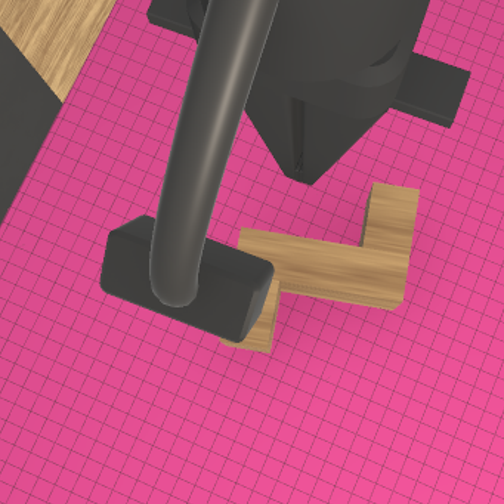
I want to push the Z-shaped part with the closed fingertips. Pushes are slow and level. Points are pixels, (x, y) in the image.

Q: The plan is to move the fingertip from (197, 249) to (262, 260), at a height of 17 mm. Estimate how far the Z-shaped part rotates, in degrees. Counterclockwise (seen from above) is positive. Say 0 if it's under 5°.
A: 0

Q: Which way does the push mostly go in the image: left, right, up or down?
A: right
